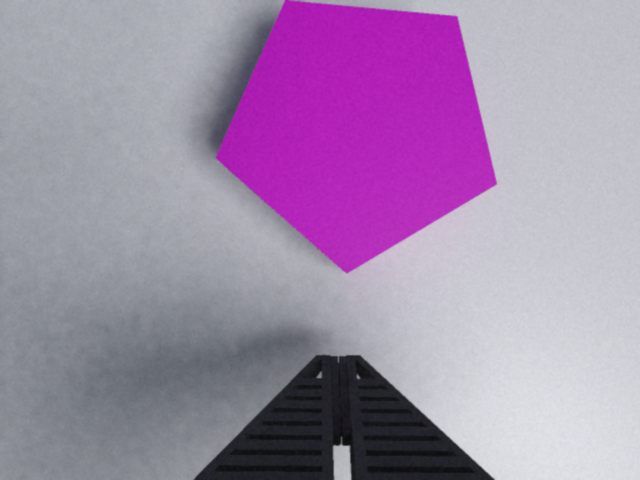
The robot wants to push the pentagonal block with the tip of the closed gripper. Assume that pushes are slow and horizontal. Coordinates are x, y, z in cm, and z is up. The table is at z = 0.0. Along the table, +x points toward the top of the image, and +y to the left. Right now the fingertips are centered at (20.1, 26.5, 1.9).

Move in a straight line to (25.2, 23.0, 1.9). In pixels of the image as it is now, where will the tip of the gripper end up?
(455, 190)

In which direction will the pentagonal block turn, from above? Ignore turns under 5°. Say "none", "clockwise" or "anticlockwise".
anticlockwise
